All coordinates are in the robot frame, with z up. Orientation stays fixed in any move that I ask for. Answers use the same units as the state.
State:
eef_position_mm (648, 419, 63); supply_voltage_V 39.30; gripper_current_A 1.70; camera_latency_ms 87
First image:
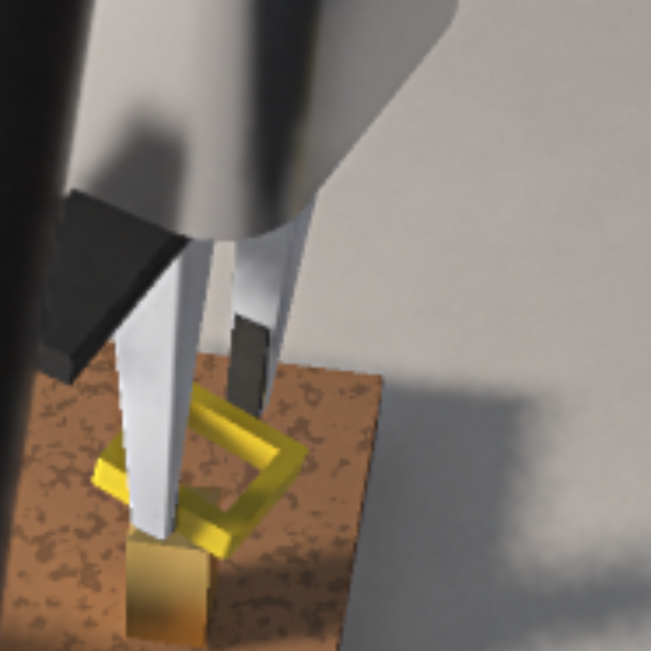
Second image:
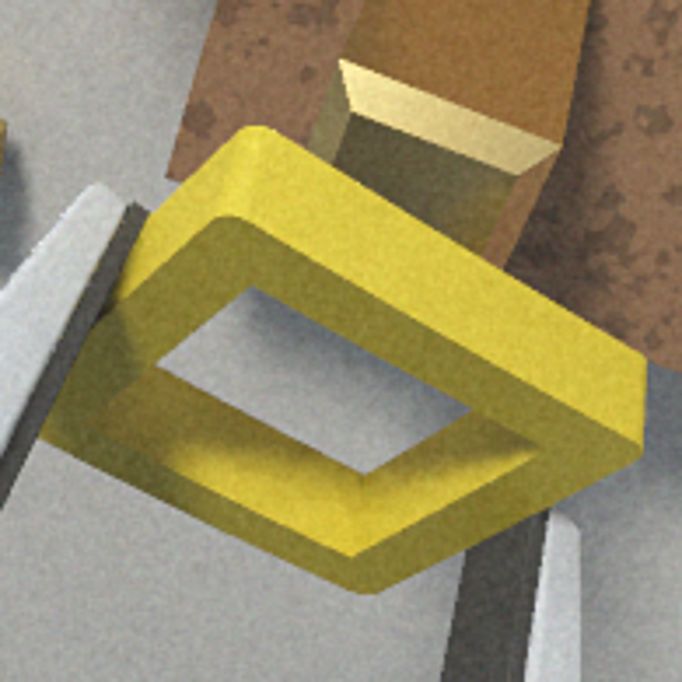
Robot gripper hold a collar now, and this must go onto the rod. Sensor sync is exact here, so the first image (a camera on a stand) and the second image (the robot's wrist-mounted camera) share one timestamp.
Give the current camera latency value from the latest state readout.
87 ms

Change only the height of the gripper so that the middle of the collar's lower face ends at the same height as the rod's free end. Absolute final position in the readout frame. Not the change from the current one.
(648, 419, 52)
